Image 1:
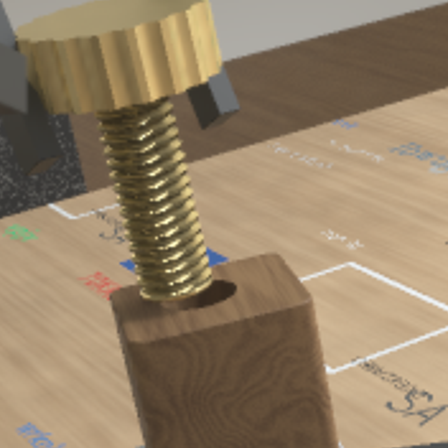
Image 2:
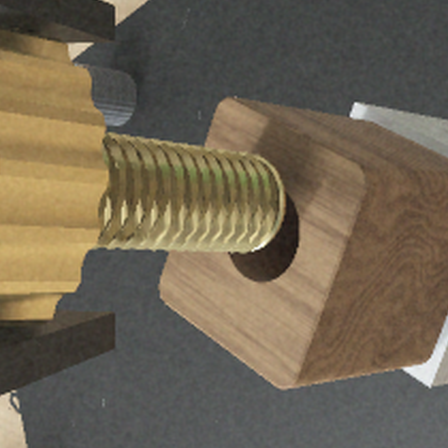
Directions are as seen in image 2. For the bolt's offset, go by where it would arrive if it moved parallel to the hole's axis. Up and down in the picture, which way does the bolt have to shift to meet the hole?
Down
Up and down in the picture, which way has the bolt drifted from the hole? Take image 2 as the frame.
Up
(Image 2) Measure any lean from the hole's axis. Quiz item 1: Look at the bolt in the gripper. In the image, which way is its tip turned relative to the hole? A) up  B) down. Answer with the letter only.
B
